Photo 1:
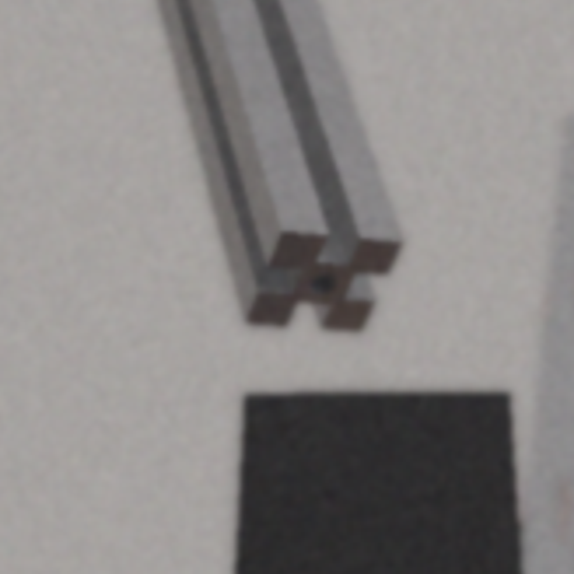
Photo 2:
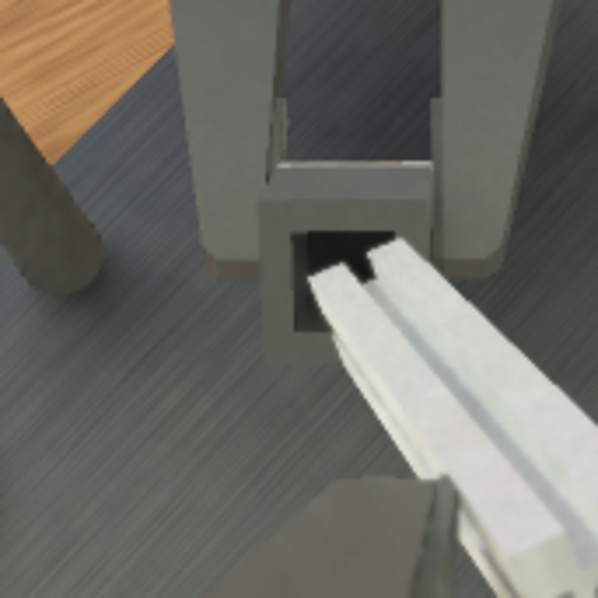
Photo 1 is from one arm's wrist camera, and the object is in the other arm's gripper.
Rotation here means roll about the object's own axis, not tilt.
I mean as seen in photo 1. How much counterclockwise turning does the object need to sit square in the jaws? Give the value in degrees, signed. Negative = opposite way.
+20

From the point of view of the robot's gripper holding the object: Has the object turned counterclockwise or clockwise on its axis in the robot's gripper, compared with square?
counterclockwise

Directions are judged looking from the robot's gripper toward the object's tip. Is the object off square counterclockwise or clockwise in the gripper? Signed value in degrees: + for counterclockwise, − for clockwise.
+20
